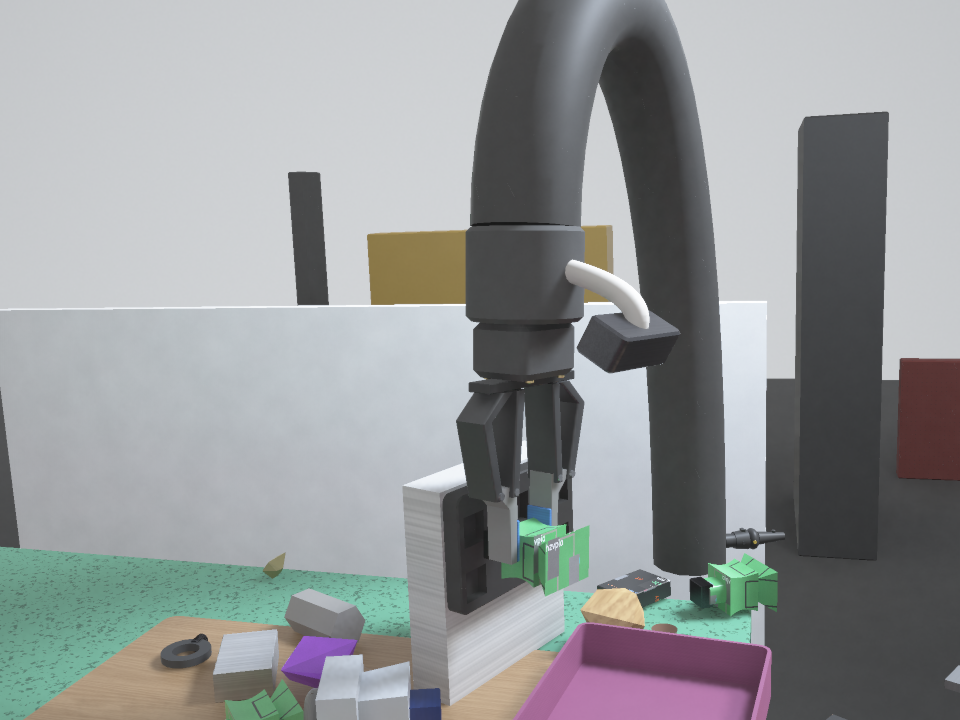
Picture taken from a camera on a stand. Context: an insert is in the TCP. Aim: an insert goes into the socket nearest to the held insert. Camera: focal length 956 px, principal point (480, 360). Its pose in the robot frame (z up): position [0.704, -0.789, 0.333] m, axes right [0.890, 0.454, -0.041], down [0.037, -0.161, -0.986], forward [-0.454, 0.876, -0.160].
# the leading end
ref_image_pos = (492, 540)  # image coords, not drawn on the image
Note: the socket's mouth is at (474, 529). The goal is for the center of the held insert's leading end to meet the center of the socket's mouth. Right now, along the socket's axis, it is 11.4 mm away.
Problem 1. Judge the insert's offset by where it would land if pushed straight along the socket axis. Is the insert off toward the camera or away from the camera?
away from the camera
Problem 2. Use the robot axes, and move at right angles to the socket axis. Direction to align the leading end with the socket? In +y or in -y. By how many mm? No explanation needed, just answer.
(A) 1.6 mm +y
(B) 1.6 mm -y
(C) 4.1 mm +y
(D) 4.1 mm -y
D
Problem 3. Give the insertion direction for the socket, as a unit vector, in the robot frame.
[-0.98, 0.20, 0.00]
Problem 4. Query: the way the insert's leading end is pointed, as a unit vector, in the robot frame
[-0.97, 0.23, 0.00]
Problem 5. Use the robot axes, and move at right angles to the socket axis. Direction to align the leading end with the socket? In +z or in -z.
+z
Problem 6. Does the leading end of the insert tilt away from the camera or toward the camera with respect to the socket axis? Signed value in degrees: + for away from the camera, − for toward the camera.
1
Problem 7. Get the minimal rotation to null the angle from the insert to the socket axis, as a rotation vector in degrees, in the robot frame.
[0, 0, 2]
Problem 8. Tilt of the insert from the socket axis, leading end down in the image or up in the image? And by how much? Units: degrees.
up, 1 degree
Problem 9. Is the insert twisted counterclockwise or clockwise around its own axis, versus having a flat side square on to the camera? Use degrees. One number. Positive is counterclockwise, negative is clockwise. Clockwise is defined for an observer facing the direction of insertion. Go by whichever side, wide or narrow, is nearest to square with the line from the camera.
22
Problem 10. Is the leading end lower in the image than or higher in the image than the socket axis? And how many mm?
lower, 4.7 mm
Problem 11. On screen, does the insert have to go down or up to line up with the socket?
Up
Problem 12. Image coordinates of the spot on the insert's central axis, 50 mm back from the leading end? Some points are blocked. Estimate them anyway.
(554, 556)
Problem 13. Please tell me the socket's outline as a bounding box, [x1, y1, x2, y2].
[463, 509, 484, 549]
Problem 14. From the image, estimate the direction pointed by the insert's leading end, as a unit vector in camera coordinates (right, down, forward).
[-0.76, -0.07, 0.64]
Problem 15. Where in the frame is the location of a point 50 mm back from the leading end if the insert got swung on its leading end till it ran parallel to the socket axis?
(555, 555)
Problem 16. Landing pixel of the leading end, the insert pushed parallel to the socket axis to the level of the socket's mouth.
(478, 537)
